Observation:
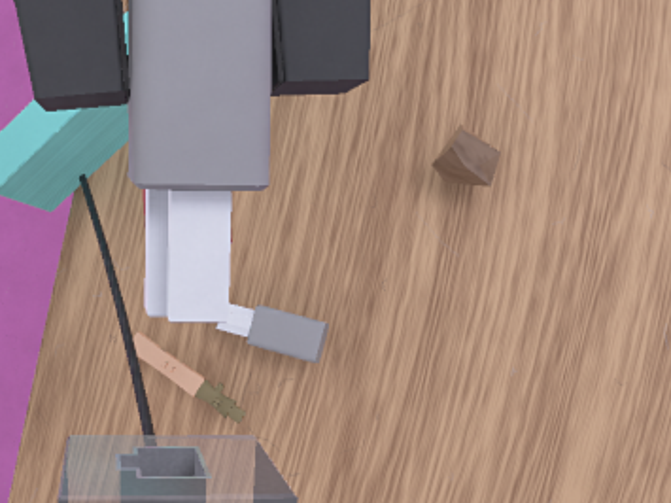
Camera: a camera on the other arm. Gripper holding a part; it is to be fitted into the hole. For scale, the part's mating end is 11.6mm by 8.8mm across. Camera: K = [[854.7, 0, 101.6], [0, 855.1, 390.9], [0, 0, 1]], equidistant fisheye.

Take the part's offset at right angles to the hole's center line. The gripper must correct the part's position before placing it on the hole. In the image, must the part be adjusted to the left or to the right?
To the left

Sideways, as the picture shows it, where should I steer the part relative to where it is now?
Further left

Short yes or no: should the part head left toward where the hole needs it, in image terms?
Yes

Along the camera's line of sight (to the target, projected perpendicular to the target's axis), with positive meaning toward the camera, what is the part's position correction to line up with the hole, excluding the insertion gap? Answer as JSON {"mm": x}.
{"mm": 3.3}

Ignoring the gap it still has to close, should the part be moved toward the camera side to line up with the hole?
Yes

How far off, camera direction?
3.3 mm too far from the camera.

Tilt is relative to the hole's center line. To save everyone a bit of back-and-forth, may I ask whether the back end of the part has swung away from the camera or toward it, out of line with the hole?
Toward
